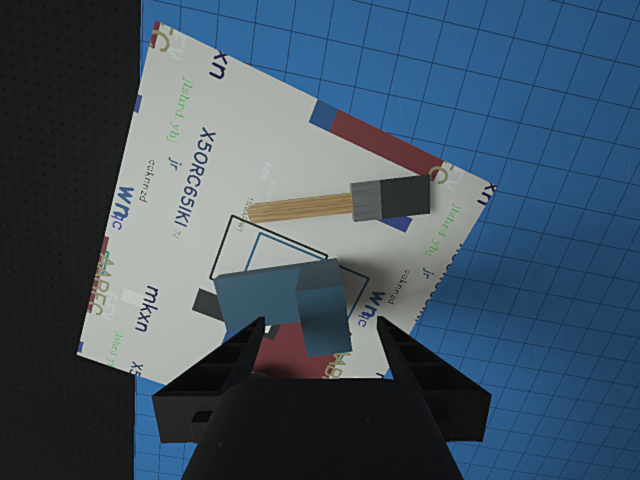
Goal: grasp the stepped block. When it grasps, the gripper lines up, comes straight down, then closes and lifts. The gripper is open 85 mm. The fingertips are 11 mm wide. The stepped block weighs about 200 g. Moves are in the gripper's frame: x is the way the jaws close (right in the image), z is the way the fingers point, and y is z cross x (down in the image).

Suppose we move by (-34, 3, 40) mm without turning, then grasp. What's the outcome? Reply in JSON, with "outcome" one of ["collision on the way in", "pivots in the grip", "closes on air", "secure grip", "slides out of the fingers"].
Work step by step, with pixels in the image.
Open fingertips: (239, 301) and (330, 300)
Their height above the table: 30 mm
Way in: a finger hits the stepped block at (332, 317).
Answer: {"outcome": "collision on the way in"}
